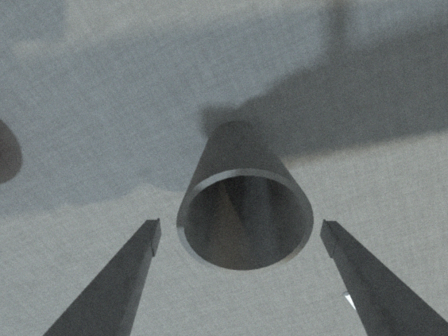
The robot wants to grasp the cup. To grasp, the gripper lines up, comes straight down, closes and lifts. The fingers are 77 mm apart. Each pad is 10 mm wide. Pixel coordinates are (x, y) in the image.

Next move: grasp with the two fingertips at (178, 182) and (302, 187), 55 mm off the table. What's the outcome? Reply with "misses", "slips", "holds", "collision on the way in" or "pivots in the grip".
holds
